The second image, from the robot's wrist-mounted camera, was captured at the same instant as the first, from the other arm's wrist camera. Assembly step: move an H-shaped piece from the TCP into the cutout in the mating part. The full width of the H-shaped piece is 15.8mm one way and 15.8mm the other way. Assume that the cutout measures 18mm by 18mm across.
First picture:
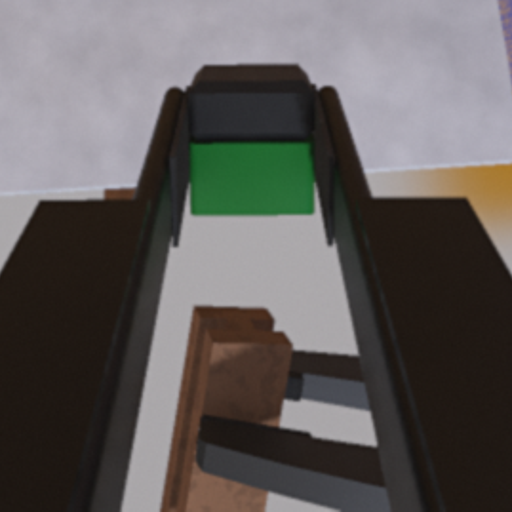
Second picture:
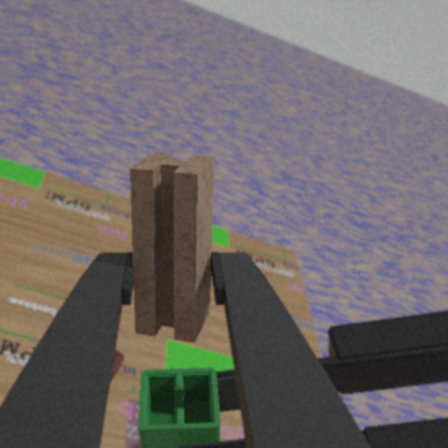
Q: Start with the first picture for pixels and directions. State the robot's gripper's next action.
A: Swing the H-shaped piece's tail end 10 degrees right and 3 degrees away from the camera, pivoting on its tip. Twist it 17 degrees counterclockwise, as seen from its tail end. Shift the H-shaped piece 2 mm right. Then push it straight in.

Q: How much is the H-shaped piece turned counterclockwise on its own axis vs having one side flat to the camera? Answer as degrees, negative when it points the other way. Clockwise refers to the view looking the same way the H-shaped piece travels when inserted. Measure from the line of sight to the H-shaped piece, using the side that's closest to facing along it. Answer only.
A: -21

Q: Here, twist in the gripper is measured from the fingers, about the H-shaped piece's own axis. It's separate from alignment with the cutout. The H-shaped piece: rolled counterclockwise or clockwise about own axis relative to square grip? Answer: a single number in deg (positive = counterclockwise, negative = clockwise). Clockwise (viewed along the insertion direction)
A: -17

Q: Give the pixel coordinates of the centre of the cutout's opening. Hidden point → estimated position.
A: [252, 195]

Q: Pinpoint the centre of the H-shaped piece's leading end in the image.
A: [241, 324]

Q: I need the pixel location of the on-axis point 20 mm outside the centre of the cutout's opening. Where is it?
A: [253, 296]

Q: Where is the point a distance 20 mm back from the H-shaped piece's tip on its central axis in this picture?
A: [225, 423]

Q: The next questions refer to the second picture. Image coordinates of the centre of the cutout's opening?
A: [178, 396]

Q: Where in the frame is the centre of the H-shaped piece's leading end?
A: [173, 322]

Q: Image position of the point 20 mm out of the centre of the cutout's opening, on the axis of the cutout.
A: [175, 344]

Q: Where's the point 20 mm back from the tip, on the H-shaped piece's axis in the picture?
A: [173, 253]

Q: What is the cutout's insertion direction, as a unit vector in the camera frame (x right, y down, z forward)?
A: [0.05, 0.82, 0.57]

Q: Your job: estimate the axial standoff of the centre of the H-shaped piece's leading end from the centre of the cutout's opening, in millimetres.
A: 26

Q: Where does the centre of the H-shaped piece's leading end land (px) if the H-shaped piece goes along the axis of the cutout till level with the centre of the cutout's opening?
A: [177, 390]

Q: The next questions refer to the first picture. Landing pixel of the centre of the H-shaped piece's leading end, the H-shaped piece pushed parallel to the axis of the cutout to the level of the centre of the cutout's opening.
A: [240, 195]

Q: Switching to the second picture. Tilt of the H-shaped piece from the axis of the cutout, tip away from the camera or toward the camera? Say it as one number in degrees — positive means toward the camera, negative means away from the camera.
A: 10

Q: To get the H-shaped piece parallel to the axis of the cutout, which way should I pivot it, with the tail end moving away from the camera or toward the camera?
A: toward
